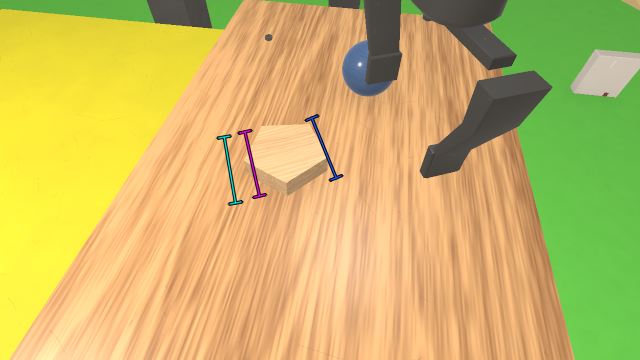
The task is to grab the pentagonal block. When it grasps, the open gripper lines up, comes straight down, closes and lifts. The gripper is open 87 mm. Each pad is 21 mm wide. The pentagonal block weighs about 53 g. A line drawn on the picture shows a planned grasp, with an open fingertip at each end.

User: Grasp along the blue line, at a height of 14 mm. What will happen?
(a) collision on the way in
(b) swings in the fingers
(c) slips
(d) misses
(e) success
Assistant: e
